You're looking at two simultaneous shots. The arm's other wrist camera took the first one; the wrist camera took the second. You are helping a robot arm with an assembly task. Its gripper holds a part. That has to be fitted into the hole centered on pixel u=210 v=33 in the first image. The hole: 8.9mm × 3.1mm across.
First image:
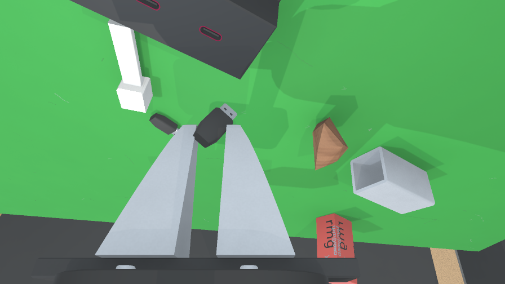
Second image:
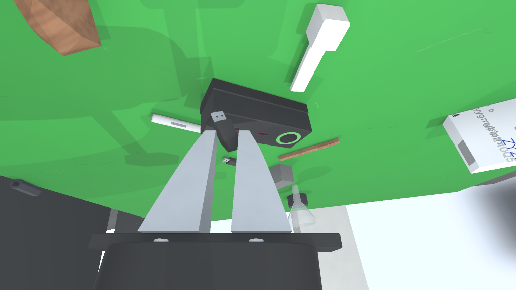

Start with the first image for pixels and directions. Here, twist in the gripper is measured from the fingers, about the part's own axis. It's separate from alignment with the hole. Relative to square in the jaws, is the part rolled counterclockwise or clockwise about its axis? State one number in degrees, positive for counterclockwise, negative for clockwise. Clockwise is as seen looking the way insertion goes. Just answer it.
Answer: -34
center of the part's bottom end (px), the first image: [230, 109]
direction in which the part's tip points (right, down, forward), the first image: [0.45, -0.59, 0.67]
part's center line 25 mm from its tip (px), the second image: [234, 149]
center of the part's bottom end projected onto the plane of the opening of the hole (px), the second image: [216, 100]
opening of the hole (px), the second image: [233, 128]
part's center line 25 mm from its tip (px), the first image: [201, 139]
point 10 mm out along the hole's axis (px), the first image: [205, 49]
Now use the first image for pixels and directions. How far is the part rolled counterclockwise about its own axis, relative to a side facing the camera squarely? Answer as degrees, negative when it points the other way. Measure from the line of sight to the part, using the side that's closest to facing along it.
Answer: 3
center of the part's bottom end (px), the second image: [216, 112]
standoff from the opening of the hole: 9.3 mm
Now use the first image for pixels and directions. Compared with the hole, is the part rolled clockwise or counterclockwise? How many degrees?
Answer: clockwise, 2°
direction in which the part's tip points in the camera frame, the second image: [-0.45, -0.87, 0.21]
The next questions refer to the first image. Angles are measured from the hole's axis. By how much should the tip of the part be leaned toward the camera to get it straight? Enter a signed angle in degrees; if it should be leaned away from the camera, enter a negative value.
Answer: 7°
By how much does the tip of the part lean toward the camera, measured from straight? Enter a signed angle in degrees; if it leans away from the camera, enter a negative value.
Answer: -7°
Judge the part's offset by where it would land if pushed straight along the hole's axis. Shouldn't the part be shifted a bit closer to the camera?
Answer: Yes
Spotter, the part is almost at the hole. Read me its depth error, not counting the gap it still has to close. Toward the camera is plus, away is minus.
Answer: -31.5 mm
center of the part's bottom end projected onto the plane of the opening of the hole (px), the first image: [233, 95]
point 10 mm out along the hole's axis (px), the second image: [234, 140]
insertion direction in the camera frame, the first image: [0.10, -0.82, 0.57]
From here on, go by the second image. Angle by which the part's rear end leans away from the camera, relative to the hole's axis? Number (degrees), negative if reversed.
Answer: 11
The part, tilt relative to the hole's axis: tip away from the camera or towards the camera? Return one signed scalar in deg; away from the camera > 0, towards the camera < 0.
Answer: -11
